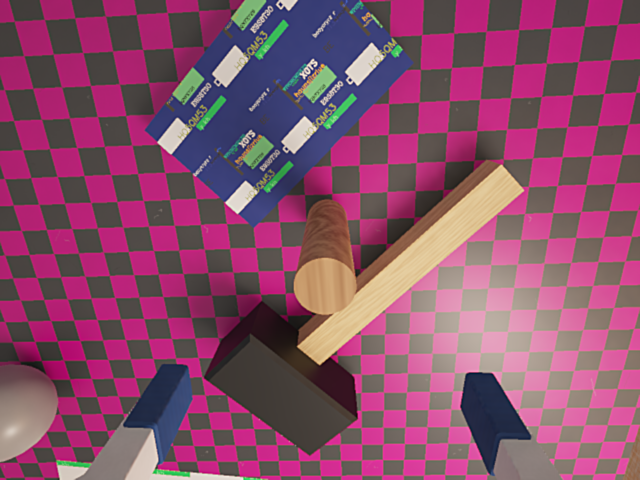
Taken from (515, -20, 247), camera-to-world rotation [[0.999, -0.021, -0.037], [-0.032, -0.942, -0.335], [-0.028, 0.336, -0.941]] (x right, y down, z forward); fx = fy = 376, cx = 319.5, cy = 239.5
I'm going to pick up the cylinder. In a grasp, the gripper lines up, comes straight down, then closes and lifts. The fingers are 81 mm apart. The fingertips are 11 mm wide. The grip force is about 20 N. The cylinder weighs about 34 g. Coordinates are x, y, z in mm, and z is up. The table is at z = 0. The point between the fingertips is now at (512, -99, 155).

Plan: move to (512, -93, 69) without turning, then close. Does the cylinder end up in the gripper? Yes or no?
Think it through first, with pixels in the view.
Open fingertips: (247, 255) and (406, 258)
Their height above the table: 69 mm
Way in: clear.
The fingers overlap it by 34 mm from their tips.
Width at the pads: 26 mm
Once gripped, the pads press on it head-on.
Weight: about 34 g
Center of mass: (326, 244), 0 mm horizontally from the middle of where it's gripped
The pads can hold that.
Answer: Yes
